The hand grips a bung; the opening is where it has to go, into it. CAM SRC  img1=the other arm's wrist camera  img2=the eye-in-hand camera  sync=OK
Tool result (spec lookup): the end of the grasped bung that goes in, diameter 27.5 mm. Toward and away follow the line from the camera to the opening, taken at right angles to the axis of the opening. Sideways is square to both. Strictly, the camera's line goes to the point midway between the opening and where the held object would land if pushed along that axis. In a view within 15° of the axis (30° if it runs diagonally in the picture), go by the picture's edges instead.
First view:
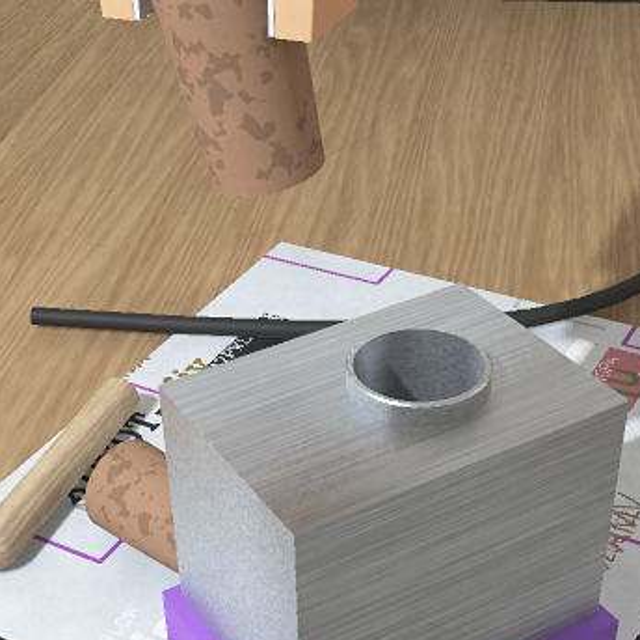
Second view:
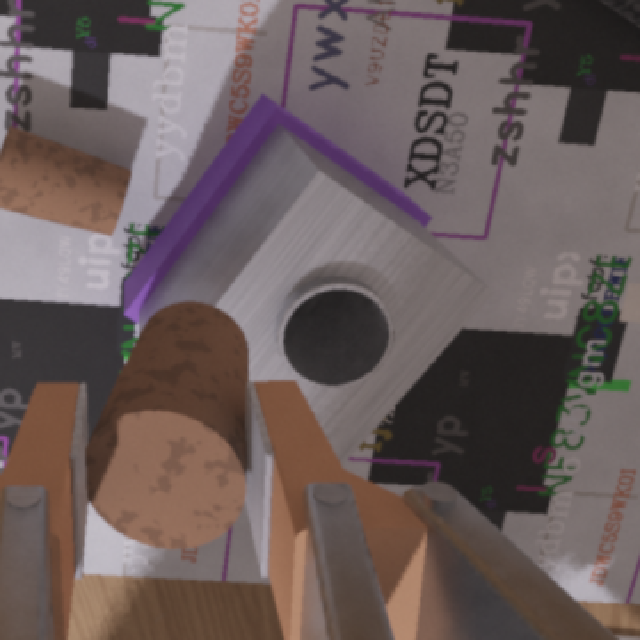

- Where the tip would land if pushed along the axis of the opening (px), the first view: (275, 299)
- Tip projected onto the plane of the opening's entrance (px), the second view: (184, 294)
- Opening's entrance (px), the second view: (336, 338)
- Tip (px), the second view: (193, 351)
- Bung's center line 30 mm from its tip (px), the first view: (235, 37)
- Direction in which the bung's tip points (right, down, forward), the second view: [0.18, -0.35, 0.92]
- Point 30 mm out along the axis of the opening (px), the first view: (422, 238)
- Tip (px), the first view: (269, 170)
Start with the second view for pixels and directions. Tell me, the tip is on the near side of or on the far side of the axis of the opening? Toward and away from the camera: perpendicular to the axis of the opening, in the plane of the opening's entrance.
Near side
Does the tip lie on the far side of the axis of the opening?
No
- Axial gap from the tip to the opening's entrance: 32.5 mm
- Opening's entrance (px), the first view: (418, 364)
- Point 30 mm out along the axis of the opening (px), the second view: (366, 394)
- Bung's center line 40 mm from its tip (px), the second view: (166, 462)
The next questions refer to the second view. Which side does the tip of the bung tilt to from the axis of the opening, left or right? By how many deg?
Right, 11 degrees
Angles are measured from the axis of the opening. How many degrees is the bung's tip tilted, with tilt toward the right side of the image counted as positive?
11°
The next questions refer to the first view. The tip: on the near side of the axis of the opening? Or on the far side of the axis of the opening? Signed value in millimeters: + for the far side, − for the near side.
28.0
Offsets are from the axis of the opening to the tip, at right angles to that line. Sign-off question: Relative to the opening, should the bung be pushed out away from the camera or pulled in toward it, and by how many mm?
In toward the camera, 28.0 mm
